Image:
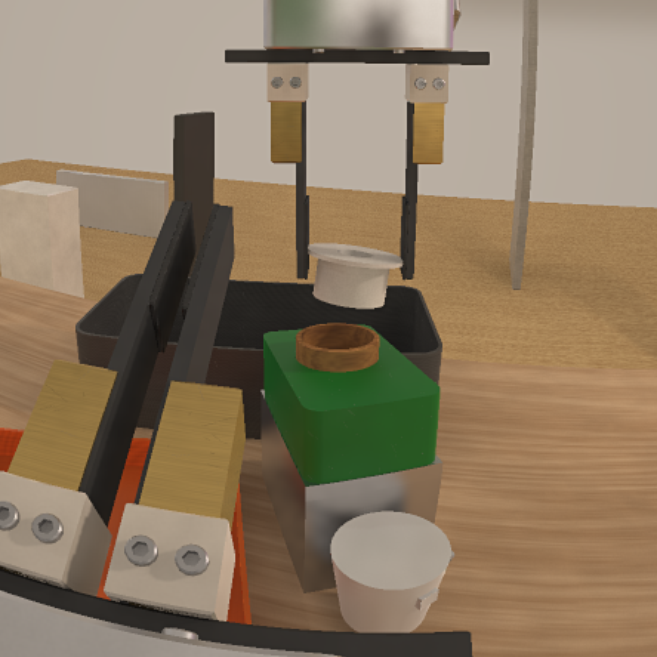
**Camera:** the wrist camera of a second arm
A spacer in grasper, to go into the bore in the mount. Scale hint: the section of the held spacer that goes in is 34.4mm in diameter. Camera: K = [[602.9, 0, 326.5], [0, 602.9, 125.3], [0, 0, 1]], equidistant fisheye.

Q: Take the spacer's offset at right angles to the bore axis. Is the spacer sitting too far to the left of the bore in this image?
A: No

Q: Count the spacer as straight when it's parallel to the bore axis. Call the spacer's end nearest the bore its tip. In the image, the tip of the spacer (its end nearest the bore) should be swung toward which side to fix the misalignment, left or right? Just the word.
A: right

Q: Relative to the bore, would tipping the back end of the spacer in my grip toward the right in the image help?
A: No

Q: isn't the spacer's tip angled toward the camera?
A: yes

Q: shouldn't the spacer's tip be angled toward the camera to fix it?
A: no
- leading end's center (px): (348, 298)
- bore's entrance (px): (337, 336)
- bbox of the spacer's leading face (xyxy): [313, 288, 384, 308]
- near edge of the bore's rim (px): (336, 349)
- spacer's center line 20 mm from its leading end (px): (354, 257)
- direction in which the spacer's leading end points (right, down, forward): [-0.14, 0.99, -0.04]
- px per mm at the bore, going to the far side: 0.7
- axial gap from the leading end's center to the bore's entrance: 19 mm
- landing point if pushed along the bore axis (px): (348, 334)
